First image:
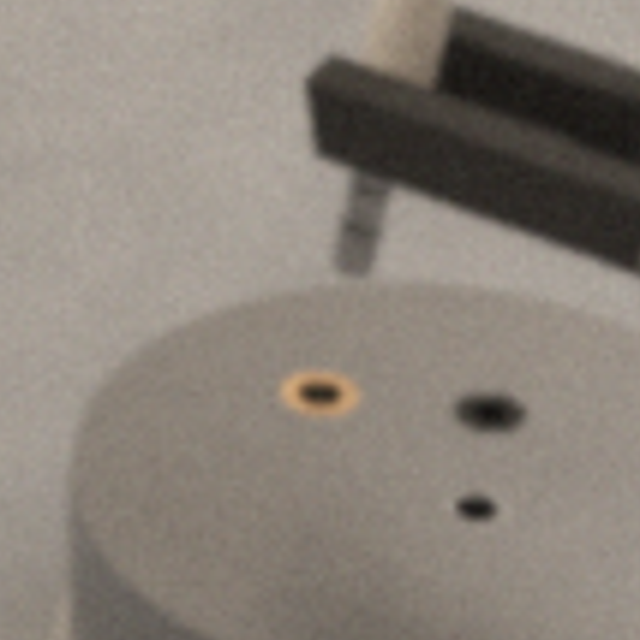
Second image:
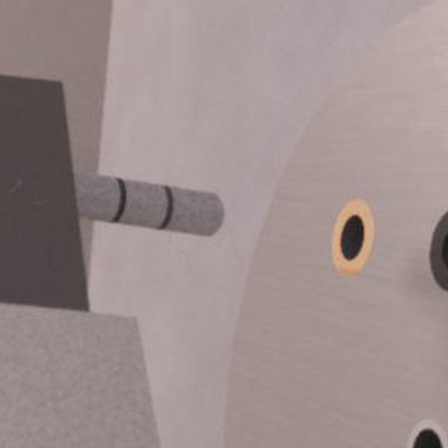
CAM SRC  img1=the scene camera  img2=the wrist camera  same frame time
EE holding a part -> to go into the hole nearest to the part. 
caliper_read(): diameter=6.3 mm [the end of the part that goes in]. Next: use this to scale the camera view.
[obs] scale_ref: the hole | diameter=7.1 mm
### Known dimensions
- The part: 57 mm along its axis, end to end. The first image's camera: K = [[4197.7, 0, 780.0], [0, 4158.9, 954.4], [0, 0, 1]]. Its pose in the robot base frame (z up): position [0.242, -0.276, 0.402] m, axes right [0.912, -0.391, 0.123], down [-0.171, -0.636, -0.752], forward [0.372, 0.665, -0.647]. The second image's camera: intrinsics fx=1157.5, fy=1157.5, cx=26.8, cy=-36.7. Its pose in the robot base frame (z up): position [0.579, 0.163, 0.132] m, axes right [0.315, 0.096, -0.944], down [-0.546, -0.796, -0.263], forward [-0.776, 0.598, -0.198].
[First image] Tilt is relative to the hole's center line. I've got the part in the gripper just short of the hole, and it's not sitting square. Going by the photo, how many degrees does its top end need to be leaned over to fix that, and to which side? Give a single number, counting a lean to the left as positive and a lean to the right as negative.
7°
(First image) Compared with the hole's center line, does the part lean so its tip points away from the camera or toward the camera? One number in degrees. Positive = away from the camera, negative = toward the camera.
5
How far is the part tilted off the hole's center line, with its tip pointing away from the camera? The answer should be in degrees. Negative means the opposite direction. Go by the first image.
5
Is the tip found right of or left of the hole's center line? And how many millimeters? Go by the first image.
3 mm right
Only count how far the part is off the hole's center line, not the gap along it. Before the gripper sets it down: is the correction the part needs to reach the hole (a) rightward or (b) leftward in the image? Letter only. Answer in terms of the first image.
b
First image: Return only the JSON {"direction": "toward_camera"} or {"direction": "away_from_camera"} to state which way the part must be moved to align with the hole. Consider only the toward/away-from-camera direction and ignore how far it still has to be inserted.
{"direction": "away_from_camera"}
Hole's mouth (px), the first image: [320, 393]
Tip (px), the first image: [351, 269]
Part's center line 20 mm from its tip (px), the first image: [376, 163]
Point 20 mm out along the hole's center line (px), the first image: [327, 284]
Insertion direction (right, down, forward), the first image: [-0.12, 0.75, 0.65]
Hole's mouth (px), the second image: [352, 237]
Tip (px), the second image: [216, 215]
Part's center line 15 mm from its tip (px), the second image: [125, 201]
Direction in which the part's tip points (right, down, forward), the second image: [0.92, 0.20, 0.34]
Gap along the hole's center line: 24 mm
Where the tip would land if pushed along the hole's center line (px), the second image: [363, 250]
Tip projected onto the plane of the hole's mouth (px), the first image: [342, 402]
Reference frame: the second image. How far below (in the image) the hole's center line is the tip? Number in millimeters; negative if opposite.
2
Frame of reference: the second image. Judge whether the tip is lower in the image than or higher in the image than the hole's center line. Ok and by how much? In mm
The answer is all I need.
2 mm lower
